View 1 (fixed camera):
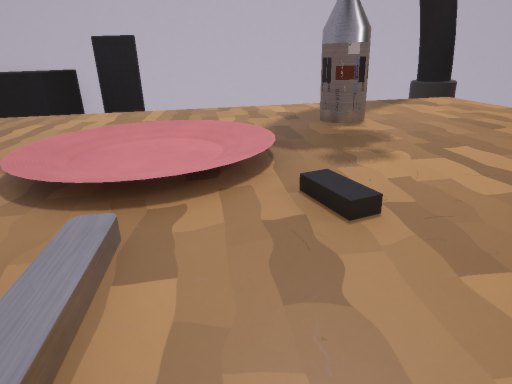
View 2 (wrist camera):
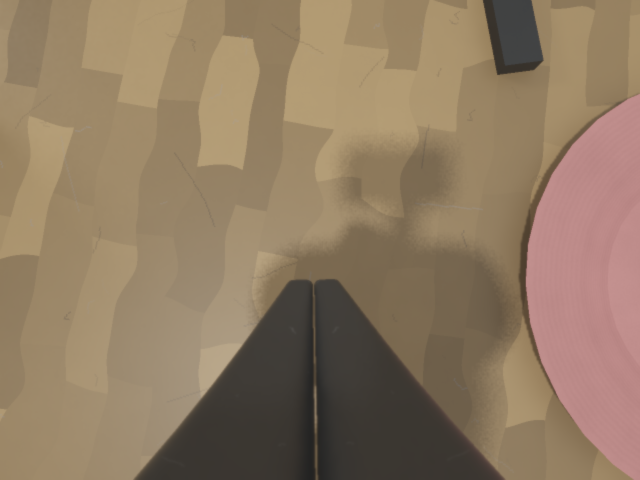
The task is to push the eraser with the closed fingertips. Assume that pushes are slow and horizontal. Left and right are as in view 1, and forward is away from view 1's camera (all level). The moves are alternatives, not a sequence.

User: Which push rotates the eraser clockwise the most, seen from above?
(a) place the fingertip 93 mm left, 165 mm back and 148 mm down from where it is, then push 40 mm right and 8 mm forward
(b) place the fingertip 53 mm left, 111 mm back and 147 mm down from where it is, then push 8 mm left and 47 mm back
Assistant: (a)
